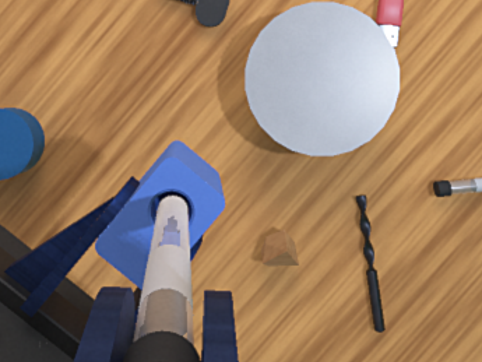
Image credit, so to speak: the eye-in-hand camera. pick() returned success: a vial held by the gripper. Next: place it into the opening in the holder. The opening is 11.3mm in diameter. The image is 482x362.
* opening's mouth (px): [171, 212]
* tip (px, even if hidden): [172, 210]
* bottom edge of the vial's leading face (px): [172, 223]
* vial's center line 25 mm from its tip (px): [170, 238]
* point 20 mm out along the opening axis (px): [167, 233]
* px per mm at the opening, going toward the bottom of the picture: 3.6
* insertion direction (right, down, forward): [-0.01, -0.05, 1.00]
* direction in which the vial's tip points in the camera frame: [-0.04, -0.05, 1.00]
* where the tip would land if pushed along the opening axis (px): [173, 205]
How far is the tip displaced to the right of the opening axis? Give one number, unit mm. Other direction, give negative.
0.7
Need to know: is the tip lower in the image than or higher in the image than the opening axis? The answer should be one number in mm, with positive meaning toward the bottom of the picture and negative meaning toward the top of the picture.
-1.8
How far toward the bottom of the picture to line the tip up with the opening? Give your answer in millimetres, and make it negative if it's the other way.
1.8
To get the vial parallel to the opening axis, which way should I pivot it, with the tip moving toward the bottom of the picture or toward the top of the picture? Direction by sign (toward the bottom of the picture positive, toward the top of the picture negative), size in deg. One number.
0
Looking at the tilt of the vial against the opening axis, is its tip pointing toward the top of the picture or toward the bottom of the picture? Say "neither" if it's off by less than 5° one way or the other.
neither
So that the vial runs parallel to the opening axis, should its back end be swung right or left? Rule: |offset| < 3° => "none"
none
